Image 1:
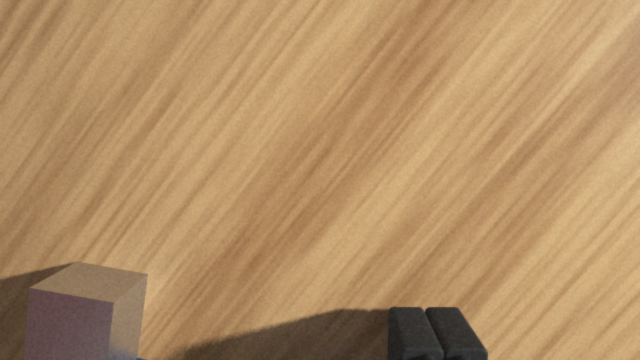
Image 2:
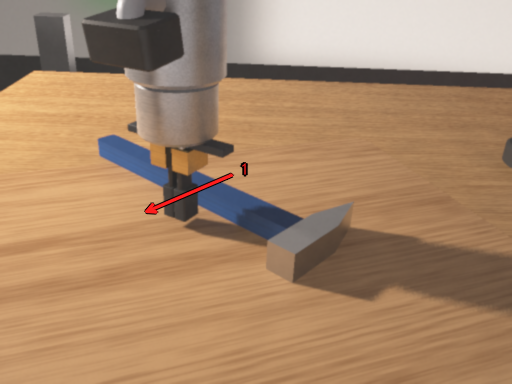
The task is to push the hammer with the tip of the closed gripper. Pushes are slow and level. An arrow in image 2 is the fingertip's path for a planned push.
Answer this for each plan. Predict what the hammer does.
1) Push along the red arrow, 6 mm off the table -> It slides, and turns counterclockwise by about 35° (seen from above).
